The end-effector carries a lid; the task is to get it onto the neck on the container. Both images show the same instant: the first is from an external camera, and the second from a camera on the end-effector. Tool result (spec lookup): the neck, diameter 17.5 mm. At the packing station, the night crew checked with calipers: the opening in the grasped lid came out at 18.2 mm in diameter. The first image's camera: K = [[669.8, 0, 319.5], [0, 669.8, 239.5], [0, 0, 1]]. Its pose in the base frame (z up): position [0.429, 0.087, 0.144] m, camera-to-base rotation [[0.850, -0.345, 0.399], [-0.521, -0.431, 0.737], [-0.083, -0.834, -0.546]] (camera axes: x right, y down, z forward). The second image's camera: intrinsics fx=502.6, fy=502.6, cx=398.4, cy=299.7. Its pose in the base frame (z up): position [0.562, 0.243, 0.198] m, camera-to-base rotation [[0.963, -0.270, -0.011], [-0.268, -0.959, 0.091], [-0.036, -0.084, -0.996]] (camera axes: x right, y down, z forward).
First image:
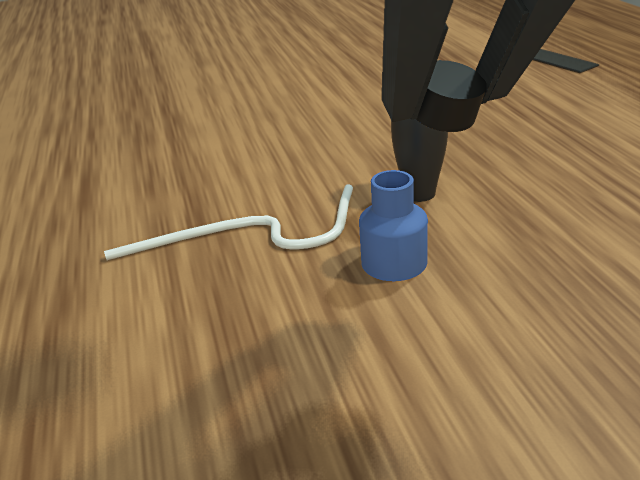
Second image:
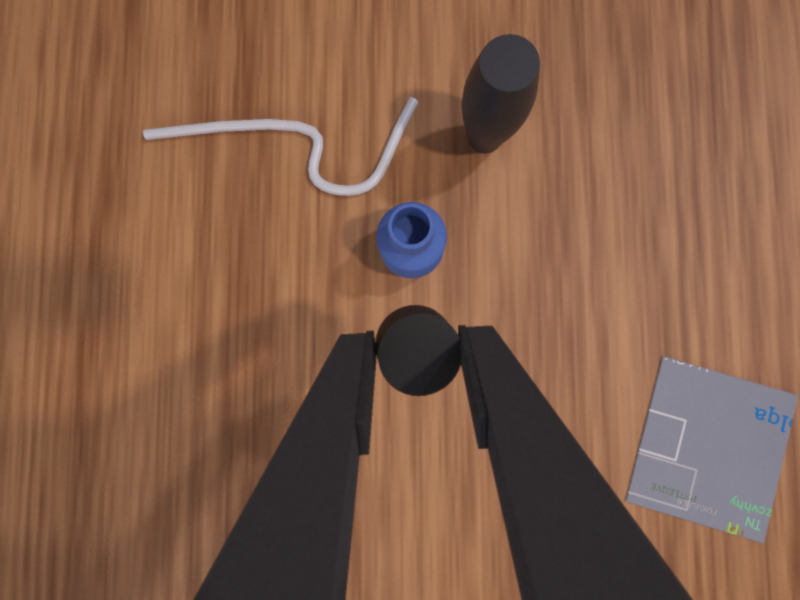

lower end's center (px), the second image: [414, 343]
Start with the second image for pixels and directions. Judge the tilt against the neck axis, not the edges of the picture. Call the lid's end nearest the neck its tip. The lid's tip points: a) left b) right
a
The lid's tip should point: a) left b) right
b
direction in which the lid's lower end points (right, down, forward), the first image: [-0.12, 0.70, 0.70]
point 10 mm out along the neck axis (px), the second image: [410, 219]
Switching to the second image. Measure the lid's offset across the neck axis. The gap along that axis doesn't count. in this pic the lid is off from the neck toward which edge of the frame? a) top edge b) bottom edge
b
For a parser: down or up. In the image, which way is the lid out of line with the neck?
down
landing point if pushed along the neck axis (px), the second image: [414, 342]
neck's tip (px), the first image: [391, 179]
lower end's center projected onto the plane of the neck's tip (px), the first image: [439, 232]
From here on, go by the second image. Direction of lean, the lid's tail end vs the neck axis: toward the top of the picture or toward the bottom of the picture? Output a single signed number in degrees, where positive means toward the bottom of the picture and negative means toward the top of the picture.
+15
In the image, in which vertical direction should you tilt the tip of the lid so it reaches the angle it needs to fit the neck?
Down
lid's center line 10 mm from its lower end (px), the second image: [419, 352]
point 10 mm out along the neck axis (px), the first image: [391, 157]
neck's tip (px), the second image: [410, 225]
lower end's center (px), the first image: [441, 112]
